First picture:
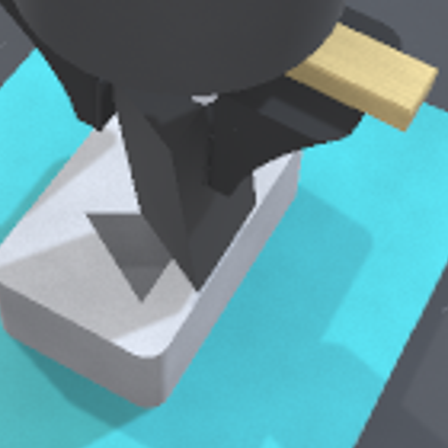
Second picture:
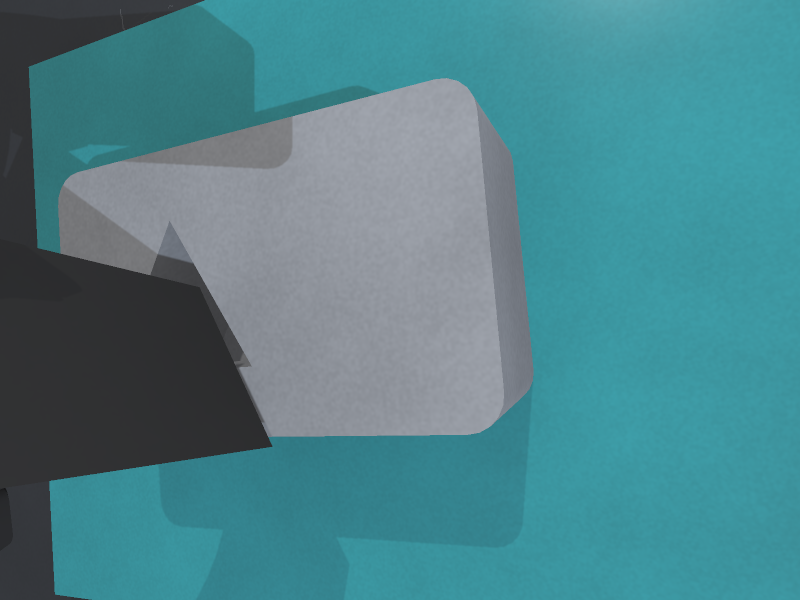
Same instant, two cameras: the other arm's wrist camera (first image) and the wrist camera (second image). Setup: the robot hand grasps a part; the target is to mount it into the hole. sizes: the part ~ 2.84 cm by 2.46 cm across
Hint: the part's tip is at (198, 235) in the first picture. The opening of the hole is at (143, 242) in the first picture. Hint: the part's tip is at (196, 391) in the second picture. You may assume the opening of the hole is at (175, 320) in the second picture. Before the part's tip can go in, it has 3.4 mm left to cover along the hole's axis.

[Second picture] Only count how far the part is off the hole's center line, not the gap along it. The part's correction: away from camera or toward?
Away from the camera.

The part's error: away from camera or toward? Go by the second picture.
Toward the camera.
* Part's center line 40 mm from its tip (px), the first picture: (178, 124)
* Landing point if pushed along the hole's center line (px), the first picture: (197, 243)
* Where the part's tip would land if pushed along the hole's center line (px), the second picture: (211, 388)

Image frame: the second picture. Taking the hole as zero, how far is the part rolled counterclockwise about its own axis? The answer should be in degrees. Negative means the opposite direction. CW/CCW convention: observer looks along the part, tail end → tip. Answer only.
0

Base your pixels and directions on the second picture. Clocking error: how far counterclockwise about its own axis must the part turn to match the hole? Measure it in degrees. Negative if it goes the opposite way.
0

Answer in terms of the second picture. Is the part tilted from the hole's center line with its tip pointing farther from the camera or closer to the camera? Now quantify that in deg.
Closer, 1°
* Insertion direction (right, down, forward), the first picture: [-0.04, 0.61, 0.79]
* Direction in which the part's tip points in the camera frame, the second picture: [0.39, 0.15, 0.91]
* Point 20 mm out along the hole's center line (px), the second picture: (61, 323)
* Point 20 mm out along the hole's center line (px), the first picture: (141, 195)
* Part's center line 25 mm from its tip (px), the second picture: (33, 391)
